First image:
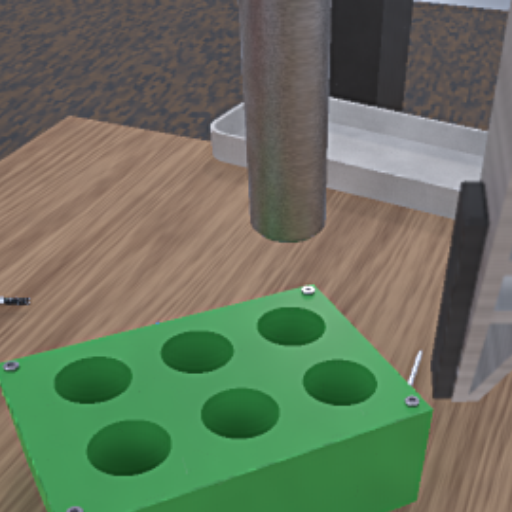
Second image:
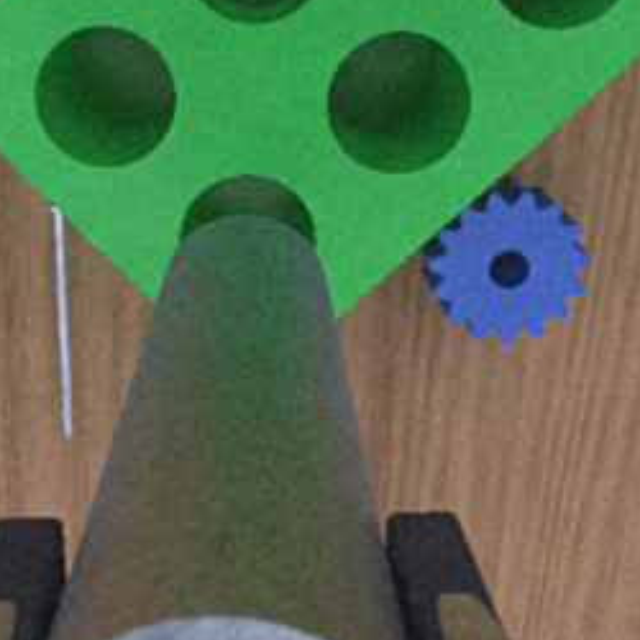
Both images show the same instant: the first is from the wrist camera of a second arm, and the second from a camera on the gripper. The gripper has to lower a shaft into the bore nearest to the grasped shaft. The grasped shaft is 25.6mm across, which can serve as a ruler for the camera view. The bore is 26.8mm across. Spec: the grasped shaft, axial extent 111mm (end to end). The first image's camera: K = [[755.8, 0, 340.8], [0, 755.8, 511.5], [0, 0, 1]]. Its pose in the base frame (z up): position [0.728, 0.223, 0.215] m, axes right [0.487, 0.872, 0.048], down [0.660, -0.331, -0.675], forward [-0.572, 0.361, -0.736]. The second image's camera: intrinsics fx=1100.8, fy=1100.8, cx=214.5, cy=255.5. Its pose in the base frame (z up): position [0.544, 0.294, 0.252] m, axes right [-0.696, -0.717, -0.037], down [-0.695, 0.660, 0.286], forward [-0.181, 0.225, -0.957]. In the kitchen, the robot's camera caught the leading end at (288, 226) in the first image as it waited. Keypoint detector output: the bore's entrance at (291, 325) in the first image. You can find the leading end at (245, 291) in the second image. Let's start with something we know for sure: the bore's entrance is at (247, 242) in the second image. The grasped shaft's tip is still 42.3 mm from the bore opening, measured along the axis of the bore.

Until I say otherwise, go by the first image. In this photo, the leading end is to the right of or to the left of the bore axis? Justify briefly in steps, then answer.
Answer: Leading end at (288, 226), bore at (291, 325)
Gap along the axis ≈ 42.3 mm
Pushed straight in, it lands at (288, 331)
Its miss has a component of 3.0 px left
Scale that way ≈ 2.6 px/mm
Offset = 3.0 / 2.6 = 1.2 mm
Final answer: Left
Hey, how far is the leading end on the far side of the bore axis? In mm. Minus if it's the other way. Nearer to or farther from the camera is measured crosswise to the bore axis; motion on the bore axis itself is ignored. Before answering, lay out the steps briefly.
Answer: The first image: leading end at (288, 226), bore at (291, 325)
The second image: leading end at (245, 291), bore at (247, 242)
Let g be the gap along the axis, d the offset away from the first image's camera, and s the offset to the right in the first image
s ≈ -1.1 mm
In the first image it looks 33.1 mm out along the axis: 0.83 g + 0.56 d = 33.1
In the second image it looks 7.8 mm out along the axis: 0.27 g + 0.91 d + 0.31 s = 7.8
Solving: g = 42.3 mm, d = -3.6 mm
Final answer: -3.6
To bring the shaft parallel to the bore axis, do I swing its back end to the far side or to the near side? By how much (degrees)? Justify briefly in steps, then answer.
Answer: If it were straight, the shaft would be seen about 63° from end-on
It's seen about 61° from end-on
Its back end leans 63 - 61 = 2° to the near side, so its leading end points to the far side
Final answer: Far side, 2 degrees
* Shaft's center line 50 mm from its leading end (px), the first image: (285, 66)
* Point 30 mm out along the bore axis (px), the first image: (291, 254)
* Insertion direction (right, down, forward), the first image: [-0.05, 0.67, 0.74]
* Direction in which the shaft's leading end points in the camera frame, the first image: [-0.04, 0.65, 0.76]
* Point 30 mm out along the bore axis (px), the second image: (246, 291)
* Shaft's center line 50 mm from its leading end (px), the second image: (239, 417)
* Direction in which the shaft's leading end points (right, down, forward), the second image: [0.04, -0.25, 0.97]
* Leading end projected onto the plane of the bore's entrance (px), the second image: (247, 222)
